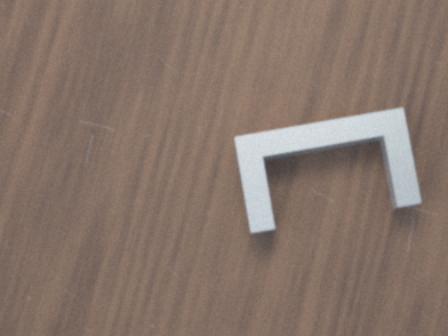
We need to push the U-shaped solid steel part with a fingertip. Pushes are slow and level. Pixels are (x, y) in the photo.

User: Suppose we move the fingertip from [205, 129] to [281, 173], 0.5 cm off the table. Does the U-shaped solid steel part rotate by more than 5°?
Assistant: Yes.
